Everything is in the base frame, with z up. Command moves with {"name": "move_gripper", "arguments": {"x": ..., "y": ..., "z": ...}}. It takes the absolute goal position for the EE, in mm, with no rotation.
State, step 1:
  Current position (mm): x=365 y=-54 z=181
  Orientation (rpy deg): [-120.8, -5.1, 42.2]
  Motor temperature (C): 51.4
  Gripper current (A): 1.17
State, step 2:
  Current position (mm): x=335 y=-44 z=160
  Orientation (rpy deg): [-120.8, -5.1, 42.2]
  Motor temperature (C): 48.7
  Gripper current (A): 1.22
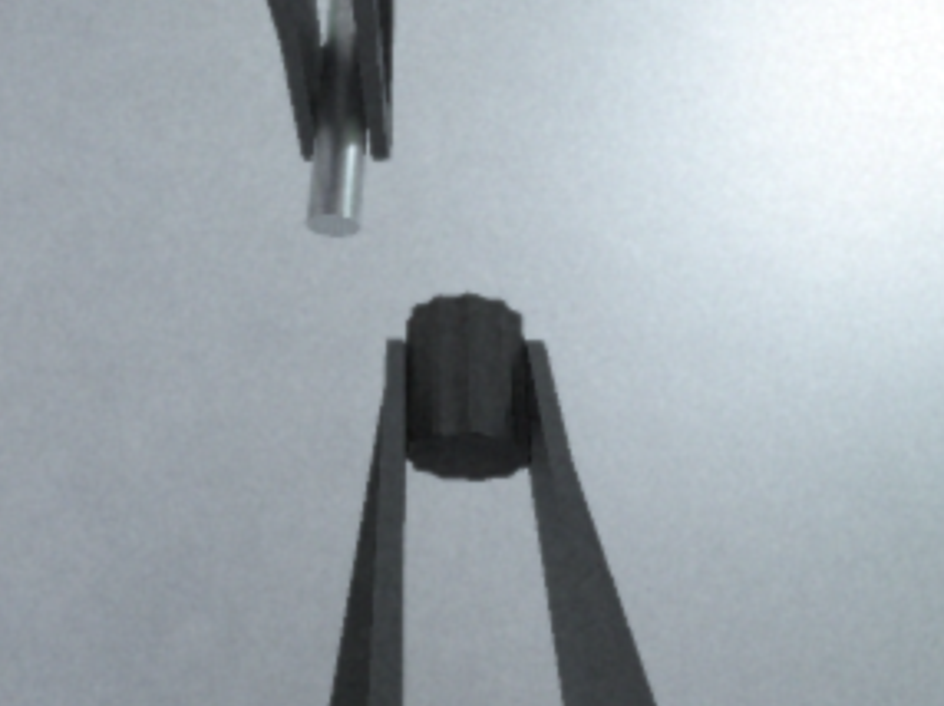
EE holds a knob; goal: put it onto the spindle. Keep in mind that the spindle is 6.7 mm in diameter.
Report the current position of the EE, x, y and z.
x=335 y=-44 z=160
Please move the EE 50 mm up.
{"name": "move_gripper", "arguments": {"x": 335, "y": -44, "z": 210}}
